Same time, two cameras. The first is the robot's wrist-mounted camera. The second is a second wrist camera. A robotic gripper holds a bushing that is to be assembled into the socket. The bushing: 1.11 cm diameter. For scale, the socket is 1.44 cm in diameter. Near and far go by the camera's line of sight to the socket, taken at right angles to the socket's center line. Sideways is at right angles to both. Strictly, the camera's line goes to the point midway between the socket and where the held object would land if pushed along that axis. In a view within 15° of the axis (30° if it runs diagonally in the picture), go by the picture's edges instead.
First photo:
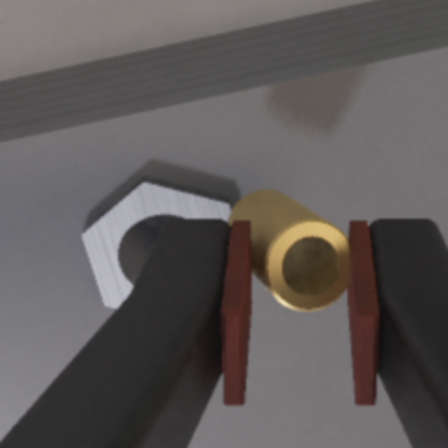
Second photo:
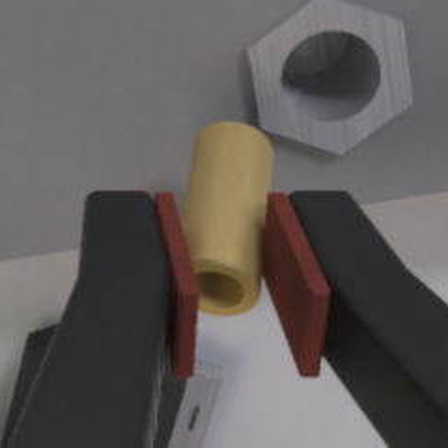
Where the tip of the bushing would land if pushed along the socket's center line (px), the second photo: (226, 128)
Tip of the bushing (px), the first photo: (265, 228)
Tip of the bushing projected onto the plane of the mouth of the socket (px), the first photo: (263, 202)
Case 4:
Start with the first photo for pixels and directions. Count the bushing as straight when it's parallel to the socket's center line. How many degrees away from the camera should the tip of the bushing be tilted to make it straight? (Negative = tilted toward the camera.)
-21.5°
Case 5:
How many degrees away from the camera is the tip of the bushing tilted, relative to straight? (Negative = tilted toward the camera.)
21.5°
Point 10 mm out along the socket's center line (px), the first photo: (161, 295)
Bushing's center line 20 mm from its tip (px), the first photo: (301, 258)
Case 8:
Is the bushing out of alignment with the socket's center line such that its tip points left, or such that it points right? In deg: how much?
Left, 10.6 degrees
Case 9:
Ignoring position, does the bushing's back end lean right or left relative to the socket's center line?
Right
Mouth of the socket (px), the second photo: (330, 76)
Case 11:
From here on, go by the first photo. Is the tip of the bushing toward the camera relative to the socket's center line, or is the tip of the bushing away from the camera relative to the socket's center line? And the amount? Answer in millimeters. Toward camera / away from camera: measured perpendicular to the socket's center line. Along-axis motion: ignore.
Toward, 9 mm
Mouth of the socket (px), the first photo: (165, 255)
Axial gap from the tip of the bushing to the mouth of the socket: 7 mm
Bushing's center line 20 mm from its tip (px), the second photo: (218, 262)
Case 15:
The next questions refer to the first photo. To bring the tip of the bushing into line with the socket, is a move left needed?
Yes
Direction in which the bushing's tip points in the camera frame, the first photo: [-0.25, -0.01, 0.97]
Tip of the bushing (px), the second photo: (233, 149)
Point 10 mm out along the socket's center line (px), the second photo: (347, 104)
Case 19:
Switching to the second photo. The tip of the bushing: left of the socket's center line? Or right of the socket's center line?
Left
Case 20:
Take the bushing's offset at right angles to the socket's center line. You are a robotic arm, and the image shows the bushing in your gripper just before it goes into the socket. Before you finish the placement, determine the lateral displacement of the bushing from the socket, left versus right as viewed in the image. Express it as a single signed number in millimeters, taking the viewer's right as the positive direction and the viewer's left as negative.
-17 mm
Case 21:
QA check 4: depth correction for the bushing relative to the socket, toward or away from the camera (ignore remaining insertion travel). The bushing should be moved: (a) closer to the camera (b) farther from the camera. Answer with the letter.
a
